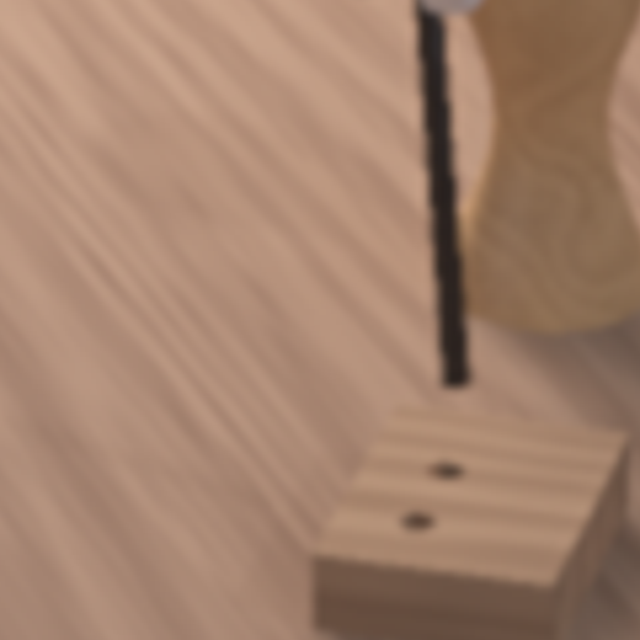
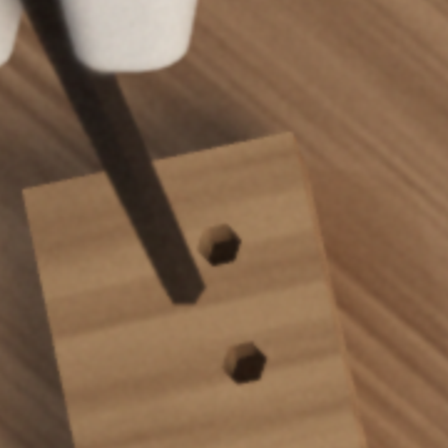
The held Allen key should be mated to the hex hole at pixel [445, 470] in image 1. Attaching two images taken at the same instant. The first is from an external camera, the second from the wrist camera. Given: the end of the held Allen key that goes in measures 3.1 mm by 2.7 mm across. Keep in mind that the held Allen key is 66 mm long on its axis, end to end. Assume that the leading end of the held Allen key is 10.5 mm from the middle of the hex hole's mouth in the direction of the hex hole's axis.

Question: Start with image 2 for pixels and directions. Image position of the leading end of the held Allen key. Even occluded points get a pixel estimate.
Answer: (184, 287)
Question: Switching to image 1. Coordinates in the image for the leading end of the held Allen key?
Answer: (456, 384)
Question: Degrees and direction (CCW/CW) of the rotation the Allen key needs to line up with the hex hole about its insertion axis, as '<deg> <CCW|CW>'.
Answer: 12 CCW
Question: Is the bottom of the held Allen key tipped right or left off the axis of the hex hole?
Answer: Right
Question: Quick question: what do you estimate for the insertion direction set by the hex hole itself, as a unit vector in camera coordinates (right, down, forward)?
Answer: [-0.02, 0.92, 0.40]
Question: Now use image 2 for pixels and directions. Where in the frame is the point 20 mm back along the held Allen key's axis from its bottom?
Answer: (130, 172)
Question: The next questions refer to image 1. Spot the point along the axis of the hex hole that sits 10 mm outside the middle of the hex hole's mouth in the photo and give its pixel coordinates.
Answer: (446, 370)
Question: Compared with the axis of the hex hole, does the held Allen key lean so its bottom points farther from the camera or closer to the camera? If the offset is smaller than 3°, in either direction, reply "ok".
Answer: ok
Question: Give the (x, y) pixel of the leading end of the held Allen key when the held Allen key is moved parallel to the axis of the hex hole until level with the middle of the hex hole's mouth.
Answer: (455, 490)
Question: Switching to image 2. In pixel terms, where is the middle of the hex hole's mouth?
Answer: (244, 363)
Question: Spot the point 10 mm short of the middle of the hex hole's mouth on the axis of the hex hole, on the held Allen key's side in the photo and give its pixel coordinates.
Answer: (218, 327)
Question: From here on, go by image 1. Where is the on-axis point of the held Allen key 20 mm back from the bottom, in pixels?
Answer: (441, 179)
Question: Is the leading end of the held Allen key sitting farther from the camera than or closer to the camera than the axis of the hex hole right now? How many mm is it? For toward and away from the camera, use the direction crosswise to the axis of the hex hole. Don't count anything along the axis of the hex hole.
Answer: 4 mm closer
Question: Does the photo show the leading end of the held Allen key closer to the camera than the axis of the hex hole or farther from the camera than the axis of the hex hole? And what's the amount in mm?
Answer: 4 mm closer
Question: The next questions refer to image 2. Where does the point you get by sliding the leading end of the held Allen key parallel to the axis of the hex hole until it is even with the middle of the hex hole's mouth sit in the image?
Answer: (214, 327)
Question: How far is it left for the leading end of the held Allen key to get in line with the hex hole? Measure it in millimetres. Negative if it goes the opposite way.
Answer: -2
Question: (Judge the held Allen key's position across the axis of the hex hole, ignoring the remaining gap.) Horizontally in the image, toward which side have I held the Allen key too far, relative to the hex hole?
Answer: The left.
